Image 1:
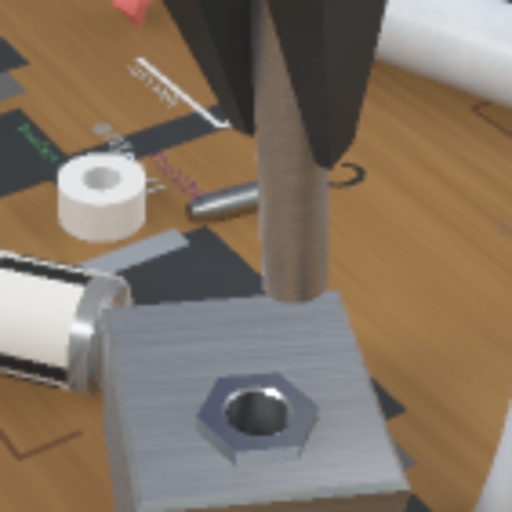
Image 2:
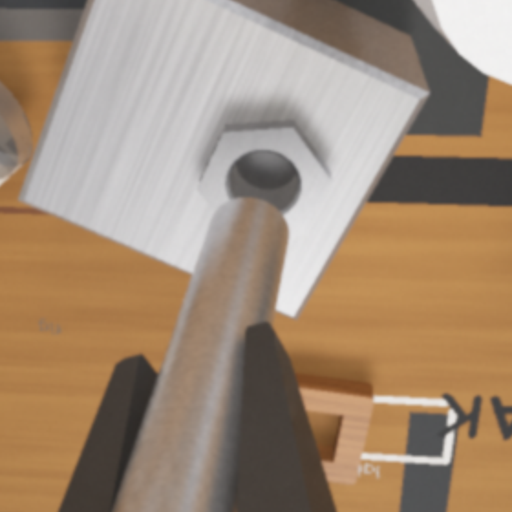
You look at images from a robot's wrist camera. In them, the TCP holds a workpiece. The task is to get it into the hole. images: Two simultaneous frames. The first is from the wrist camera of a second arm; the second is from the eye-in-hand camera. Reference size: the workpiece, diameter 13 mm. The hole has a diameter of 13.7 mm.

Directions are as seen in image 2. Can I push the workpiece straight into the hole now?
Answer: No. Tilt the workpiece's tail end 3 degrees right and 6 degrees closer to the camera, pivoting on its tip. Move the workpiece 1.1 mm right and 6.1 mm farther from the camera. Then slide it straight in.
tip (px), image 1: (295, 282)
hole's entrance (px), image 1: (257, 411)
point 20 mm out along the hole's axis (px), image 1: (265, 340)
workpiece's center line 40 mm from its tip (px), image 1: (291, 103)
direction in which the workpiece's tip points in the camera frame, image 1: [0.14, 0.67, 0.73]
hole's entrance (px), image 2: (263, 185)
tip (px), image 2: (249, 232)
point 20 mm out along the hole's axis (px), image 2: (255, 231)
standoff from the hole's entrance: 32.2 mm
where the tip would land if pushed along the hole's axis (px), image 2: (262, 156)
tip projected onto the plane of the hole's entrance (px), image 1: (280, 400)
